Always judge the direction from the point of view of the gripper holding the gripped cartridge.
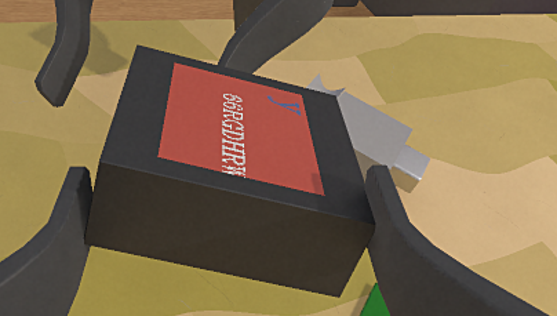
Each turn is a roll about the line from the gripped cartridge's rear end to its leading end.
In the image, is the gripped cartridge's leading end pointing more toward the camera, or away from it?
away
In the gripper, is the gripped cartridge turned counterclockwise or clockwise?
clockwise
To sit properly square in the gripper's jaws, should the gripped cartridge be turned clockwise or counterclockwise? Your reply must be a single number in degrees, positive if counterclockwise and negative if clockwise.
16
